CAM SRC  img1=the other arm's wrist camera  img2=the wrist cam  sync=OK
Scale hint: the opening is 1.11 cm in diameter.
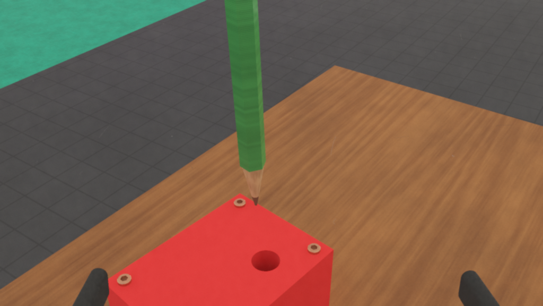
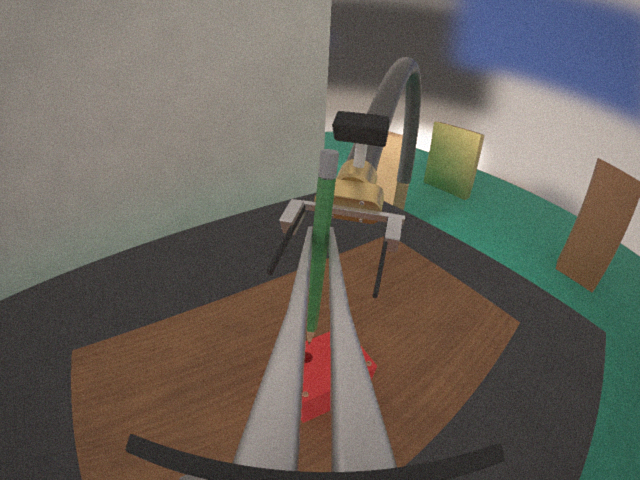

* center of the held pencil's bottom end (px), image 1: x=255, y=204
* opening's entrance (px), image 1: x=265, y=260
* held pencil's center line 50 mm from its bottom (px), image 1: x=247, y=85
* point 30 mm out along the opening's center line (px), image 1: x=264, y=199
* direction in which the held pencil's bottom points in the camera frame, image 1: [0.03, 0.78, 0.63]
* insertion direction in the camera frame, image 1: [0.01, 0.82, 0.57]
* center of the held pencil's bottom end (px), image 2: x=309, y=344
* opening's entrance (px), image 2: x=306, y=357
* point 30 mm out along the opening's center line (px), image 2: x=306, y=337
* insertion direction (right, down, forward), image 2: [-0.04, 0.84, 0.54]
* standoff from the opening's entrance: 25.3 mm
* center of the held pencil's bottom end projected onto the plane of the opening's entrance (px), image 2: x=308, y=361
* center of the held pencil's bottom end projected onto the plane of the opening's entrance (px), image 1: x=257, y=255
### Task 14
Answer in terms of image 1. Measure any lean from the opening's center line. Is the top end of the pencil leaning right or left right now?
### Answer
Left
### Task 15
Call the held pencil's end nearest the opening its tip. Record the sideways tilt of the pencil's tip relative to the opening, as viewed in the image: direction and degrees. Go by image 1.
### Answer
Right, 2°
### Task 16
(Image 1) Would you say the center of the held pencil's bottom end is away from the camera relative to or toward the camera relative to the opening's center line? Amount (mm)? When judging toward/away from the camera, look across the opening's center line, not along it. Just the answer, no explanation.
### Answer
away, 3.0 mm
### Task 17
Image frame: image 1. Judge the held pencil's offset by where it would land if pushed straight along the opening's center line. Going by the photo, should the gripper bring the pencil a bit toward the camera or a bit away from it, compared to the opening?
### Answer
A bit toward the camera, 3.0 mm.
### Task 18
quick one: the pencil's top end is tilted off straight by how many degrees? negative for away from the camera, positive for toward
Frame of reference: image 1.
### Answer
+4°
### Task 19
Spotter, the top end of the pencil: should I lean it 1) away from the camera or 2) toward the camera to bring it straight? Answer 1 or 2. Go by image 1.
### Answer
1
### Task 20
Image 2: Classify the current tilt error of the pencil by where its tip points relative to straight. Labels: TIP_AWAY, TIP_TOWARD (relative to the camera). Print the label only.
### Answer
TIP_TOWARD
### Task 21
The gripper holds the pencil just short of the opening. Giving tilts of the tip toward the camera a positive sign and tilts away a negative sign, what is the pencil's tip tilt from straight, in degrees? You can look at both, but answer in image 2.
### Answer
+4°
